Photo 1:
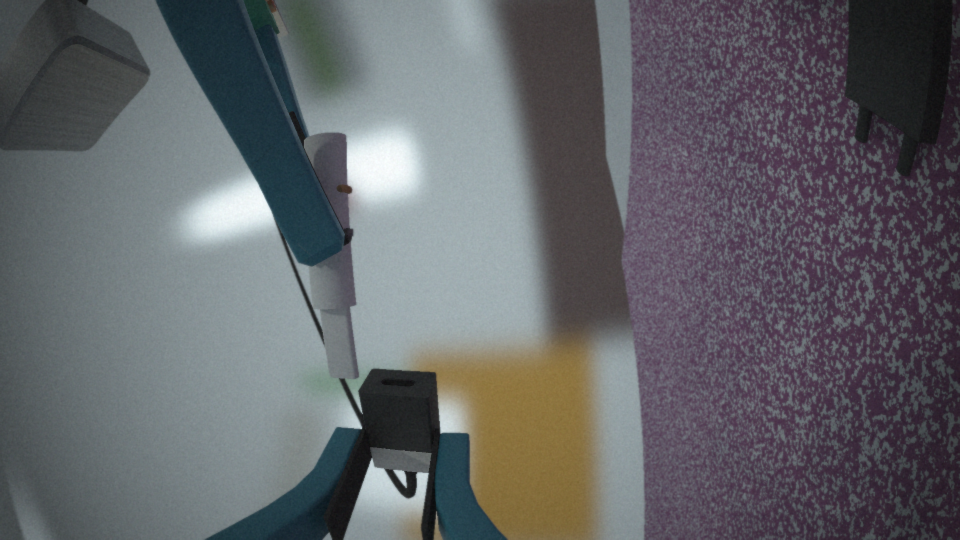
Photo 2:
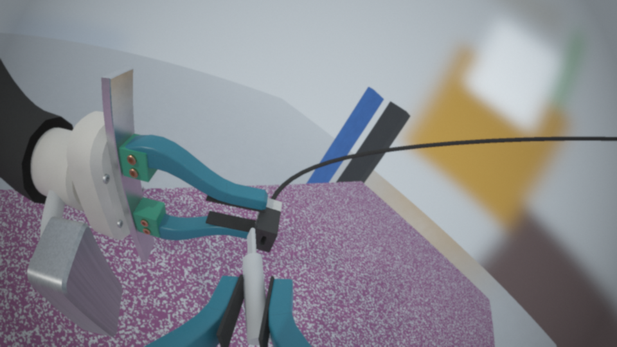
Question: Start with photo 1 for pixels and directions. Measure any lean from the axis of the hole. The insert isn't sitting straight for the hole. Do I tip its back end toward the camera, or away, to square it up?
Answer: Toward
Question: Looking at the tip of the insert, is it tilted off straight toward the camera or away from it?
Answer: Toward
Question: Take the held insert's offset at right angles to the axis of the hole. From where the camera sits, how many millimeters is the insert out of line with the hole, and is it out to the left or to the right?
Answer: 11.8 mm, to the left
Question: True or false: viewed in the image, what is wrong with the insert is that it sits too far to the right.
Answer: False
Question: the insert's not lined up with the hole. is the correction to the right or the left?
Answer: to the right
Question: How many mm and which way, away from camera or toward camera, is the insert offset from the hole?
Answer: 3.1 mm toward the camera.
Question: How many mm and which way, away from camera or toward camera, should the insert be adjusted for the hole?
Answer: 3.1 mm away from the camera.
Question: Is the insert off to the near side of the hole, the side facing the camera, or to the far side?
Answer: near
